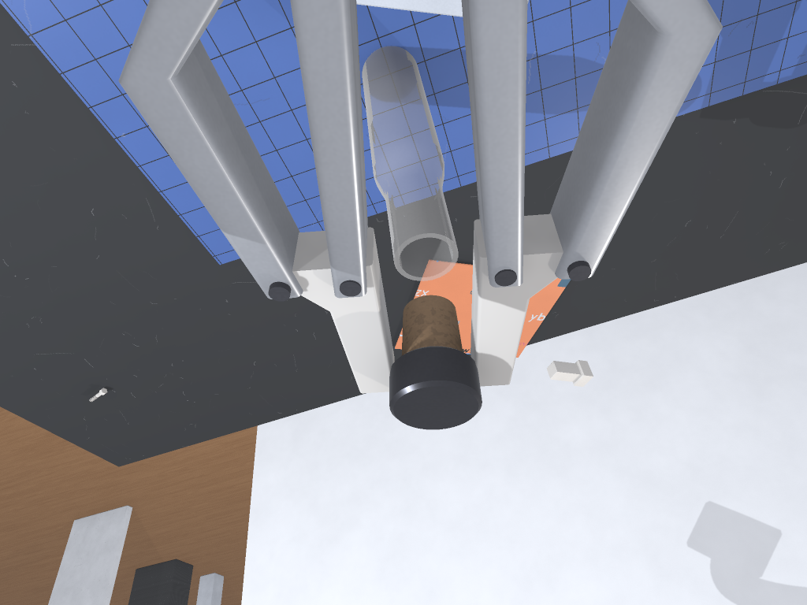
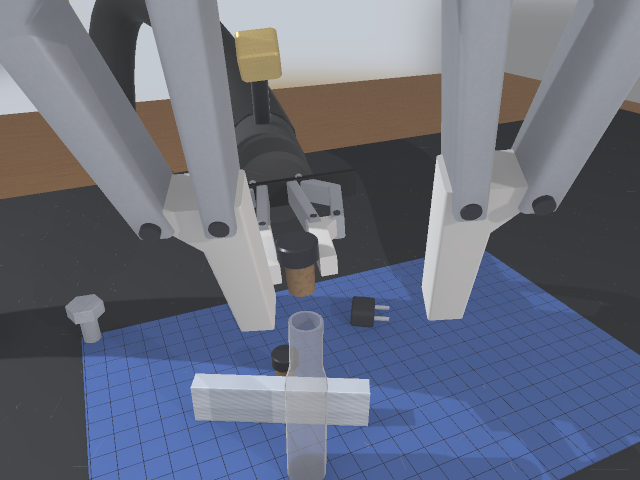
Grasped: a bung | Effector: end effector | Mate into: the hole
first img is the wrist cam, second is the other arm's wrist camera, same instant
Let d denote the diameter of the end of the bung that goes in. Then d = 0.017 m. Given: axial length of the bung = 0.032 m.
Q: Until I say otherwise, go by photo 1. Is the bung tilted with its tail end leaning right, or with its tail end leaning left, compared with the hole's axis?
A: left
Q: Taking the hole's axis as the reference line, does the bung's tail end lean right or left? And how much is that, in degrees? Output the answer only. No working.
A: 5 degrees left
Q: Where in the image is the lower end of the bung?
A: (429, 312)
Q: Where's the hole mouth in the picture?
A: (426, 258)
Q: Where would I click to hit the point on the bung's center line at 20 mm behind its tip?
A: (433, 369)
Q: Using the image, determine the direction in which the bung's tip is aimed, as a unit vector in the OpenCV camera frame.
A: [-0.02, -0.75, 0.66]
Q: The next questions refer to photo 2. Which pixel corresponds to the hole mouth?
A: (305, 321)
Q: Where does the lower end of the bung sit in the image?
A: (301, 288)
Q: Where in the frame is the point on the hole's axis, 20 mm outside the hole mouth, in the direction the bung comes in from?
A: (305, 293)
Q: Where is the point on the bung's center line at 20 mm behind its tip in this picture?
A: (298, 259)
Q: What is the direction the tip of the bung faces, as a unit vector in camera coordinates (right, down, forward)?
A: [0.08, 0.87, 0.49]
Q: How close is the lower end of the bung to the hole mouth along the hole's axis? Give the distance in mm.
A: 23 mm
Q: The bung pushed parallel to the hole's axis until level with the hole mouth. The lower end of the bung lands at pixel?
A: (302, 321)
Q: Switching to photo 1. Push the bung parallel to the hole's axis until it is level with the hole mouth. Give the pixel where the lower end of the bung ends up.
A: (419, 259)
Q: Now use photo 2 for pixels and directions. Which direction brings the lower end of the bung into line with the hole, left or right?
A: right
